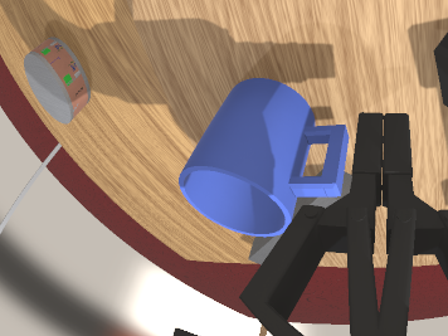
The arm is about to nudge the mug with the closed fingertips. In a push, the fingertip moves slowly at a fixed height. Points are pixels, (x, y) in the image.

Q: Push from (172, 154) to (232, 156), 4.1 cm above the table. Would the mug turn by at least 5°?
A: No
